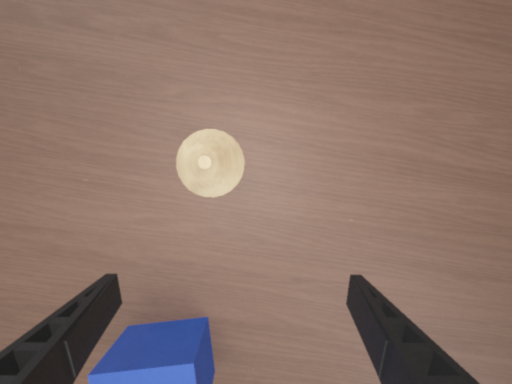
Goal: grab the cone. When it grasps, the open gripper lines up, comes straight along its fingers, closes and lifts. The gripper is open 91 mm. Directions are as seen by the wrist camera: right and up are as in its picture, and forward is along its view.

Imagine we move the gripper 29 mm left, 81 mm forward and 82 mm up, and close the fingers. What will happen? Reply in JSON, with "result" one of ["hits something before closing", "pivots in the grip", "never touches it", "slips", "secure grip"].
{"result": "never touches it"}
